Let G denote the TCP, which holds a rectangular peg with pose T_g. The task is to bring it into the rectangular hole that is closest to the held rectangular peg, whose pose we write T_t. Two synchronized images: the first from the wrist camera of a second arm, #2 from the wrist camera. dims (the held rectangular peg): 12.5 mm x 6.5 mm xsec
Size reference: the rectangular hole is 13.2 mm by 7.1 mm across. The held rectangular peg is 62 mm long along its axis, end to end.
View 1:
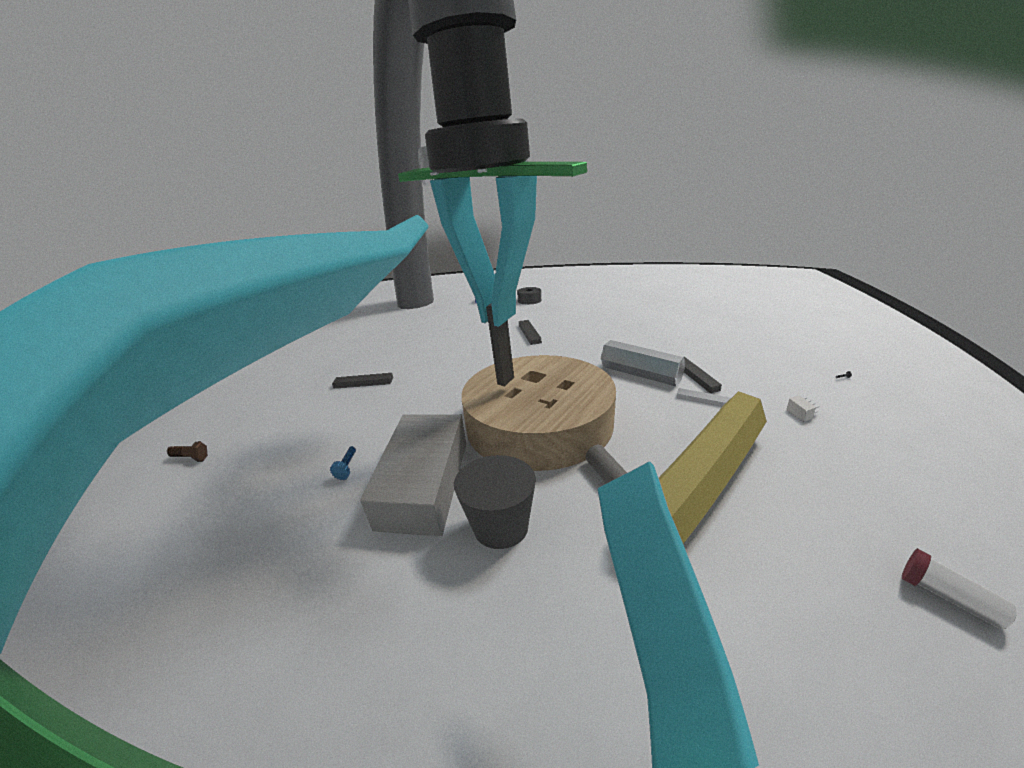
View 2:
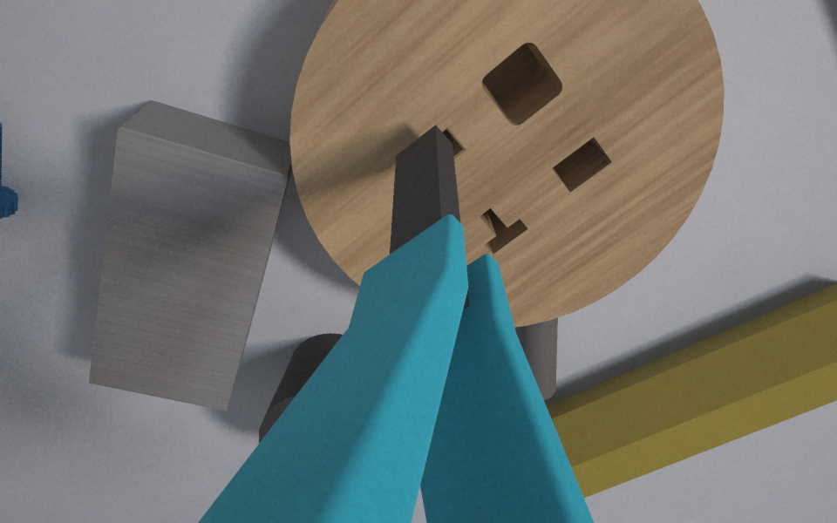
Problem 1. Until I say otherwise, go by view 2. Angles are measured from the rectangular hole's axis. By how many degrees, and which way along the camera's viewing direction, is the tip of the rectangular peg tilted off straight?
5° toward the camera

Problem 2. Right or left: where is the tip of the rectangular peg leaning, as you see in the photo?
right

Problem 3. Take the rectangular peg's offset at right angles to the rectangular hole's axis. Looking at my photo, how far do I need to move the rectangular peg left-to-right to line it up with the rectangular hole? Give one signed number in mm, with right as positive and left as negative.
+2.3 mm

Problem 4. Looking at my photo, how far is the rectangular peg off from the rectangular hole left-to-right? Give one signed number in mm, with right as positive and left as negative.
-2.3 mm

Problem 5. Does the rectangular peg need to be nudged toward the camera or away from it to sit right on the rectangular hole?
Away from it

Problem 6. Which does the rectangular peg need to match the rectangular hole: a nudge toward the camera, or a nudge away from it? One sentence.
It needs a nudge away from the camera.

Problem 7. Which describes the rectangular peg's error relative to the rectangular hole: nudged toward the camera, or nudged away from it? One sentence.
It's nudged toward the camera.
